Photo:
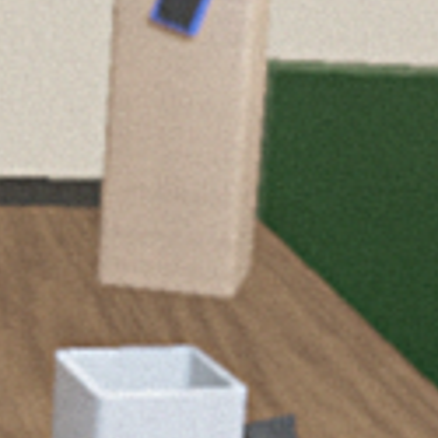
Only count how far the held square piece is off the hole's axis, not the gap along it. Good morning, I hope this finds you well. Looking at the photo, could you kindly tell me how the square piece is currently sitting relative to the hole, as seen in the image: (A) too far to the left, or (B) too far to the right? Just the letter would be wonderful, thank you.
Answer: B
